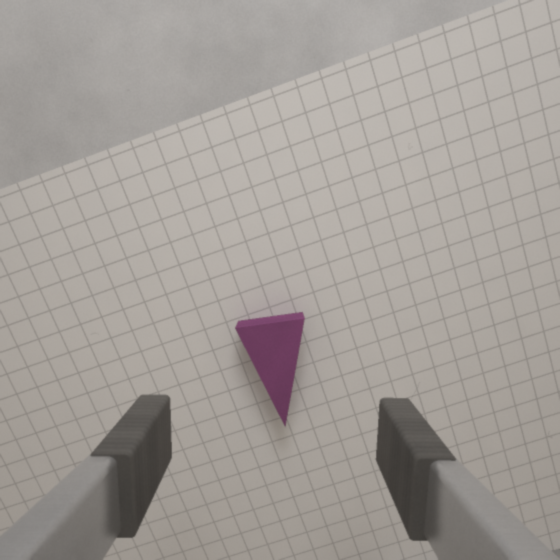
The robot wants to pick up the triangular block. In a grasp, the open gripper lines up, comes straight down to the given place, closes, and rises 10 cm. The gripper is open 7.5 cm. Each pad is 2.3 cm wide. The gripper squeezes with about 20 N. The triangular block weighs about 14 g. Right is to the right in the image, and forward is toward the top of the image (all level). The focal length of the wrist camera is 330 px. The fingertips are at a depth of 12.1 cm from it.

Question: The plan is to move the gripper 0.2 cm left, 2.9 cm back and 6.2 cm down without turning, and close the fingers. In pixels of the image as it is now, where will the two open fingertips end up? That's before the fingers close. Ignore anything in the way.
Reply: [205, 410] and [338, 412]

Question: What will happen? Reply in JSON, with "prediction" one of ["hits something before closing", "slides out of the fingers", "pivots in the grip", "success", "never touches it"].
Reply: {"prediction": "success"}

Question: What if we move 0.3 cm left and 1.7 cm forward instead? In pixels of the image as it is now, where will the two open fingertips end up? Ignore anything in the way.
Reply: [160, 383] and [370, 386]

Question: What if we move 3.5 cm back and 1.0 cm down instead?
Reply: [183, 492] and [366, 494]
